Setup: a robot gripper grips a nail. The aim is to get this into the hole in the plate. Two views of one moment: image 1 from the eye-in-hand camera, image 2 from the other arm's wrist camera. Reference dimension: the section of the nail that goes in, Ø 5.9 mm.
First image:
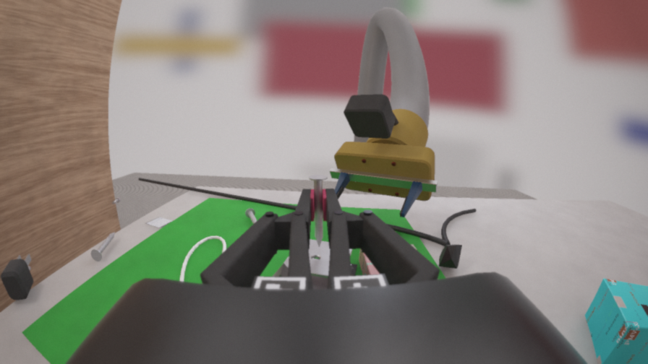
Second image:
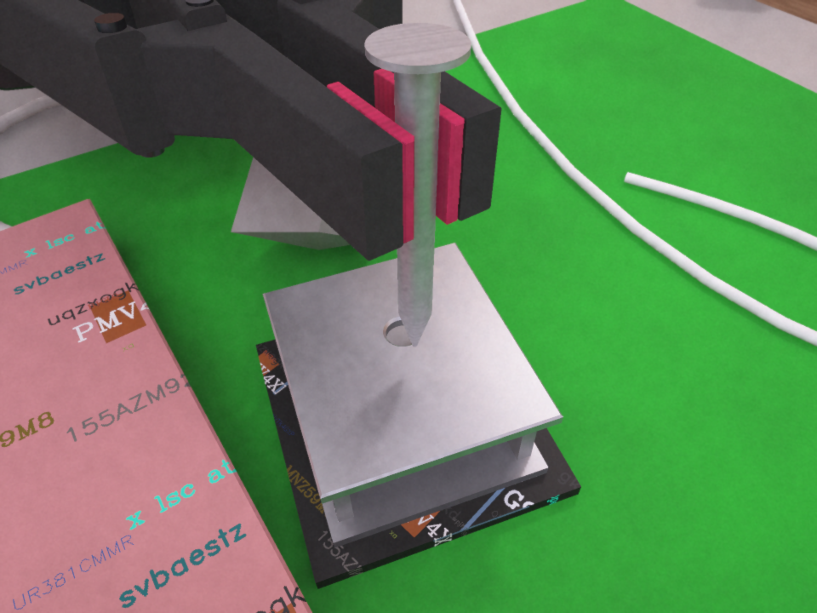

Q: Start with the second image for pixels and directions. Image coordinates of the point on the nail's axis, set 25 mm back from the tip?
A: [415, 236]
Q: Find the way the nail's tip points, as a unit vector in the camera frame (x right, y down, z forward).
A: [0.01, 0.70, 0.71]
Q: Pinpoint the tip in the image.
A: [414, 345]
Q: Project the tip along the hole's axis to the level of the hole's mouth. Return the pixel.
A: [415, 362]
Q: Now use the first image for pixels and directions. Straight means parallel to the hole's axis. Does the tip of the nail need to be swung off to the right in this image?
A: No.
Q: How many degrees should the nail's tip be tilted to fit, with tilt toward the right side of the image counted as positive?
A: -3°
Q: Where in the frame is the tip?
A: [319, 246]
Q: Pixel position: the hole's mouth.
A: [315, 257]
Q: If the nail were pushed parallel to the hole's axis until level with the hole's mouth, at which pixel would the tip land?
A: [319, 252]
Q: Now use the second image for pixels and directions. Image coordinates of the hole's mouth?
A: [402, 331]
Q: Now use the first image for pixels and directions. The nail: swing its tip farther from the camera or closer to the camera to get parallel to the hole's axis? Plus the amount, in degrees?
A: 2 degrees closer
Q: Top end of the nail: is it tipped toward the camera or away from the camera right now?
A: toward
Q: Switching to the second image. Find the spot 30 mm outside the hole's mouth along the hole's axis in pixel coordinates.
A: [397, 210]
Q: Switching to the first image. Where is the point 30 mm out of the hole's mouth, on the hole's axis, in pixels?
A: [317, 220]
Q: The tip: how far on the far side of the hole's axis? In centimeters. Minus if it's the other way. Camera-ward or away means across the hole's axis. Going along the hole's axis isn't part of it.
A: 0.8
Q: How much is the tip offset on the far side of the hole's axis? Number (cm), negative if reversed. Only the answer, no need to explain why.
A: 0.8
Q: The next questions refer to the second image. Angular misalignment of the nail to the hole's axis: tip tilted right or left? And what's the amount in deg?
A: 1 degree left
